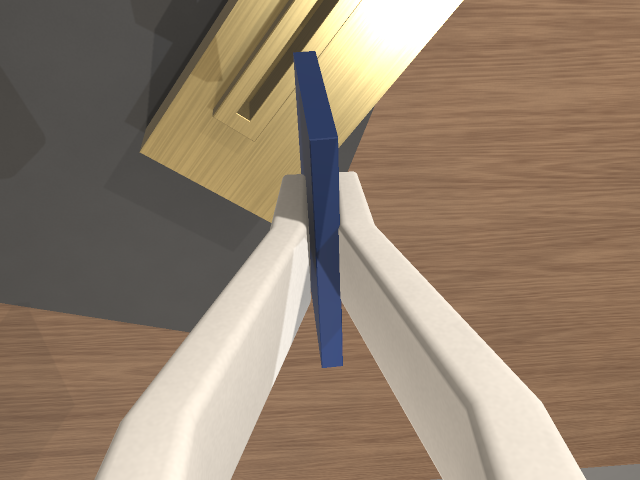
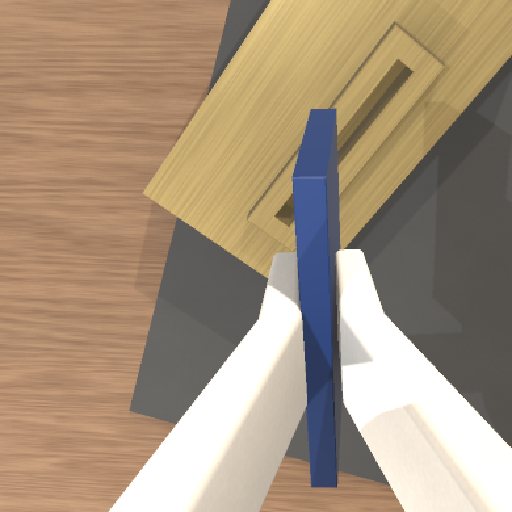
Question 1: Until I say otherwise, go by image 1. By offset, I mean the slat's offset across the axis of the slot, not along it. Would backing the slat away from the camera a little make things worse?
Yes
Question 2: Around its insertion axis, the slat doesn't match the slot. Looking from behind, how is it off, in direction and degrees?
Counter-clockwise by 39°
